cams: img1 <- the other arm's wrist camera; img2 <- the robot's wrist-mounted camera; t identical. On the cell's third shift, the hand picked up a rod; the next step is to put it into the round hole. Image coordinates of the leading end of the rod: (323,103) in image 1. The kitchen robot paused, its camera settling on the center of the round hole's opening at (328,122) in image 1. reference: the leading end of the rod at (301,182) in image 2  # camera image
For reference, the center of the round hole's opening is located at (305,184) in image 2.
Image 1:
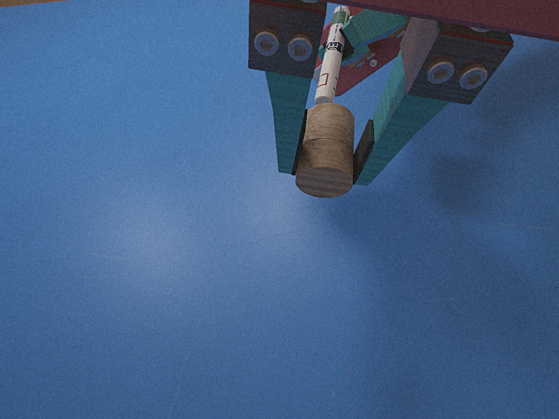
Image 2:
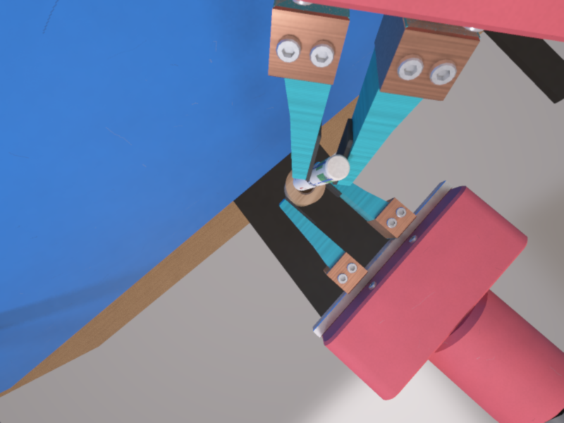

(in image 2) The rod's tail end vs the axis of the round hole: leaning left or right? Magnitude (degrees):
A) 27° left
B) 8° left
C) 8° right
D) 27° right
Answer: C
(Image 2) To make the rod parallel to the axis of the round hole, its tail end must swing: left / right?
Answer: left
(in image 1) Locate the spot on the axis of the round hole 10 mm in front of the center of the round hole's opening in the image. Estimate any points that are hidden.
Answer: (329,105)
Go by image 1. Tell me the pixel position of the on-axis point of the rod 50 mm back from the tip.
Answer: (339,24)
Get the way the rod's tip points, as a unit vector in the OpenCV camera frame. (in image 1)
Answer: [-0.21, 0.92, -0.34]
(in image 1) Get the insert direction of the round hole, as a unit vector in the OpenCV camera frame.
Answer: [-0.13, 0.88, -0.45]
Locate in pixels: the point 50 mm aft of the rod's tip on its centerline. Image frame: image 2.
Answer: (330,170)
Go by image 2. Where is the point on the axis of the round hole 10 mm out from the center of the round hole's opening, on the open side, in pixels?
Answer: (307,182)
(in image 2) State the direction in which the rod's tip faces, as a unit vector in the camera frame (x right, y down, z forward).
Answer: [-0.16, -0.01, 0.99]
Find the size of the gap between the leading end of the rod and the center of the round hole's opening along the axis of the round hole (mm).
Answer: 12.9 mm
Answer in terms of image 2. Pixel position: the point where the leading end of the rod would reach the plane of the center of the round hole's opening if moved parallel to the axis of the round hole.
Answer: (299,184)
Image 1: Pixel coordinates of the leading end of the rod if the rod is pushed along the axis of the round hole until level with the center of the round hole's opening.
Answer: (321,125)
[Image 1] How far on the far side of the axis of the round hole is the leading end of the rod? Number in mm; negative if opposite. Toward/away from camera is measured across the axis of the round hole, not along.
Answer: 2.1
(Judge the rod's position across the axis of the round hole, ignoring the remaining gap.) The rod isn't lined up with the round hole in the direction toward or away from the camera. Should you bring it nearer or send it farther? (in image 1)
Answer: Nearer
